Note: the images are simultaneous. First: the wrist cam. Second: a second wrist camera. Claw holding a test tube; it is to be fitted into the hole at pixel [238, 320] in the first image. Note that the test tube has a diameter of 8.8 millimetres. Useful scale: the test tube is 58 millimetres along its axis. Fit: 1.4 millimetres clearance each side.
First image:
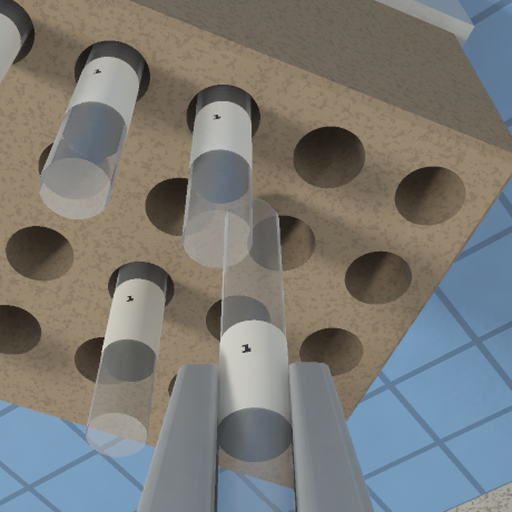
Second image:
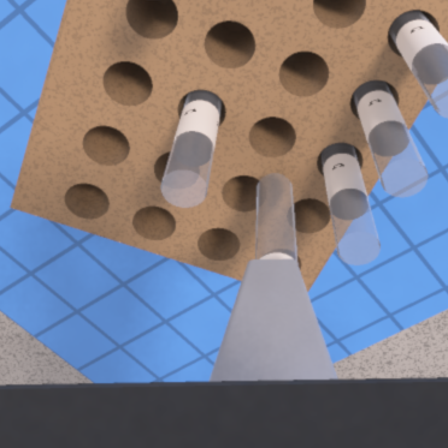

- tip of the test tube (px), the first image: (251, 218)
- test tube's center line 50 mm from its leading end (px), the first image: (255, 485)
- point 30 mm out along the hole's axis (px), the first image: (236, 461)
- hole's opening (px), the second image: (176, 170)
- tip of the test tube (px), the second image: (274, 186)
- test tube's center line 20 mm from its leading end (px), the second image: (275, 240)
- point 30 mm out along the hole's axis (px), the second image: (155, 251)
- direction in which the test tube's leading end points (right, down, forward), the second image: [0.00, -0.44, 0.90]
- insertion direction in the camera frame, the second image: [0.00, -0.44, 0.90]
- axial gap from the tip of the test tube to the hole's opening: 3.9 mm
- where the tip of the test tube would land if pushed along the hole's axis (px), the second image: (274, 177)
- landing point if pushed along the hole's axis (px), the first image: (251, 205)
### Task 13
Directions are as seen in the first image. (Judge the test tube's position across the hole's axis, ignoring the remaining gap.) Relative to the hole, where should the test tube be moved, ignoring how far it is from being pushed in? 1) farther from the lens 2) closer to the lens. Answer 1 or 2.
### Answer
1
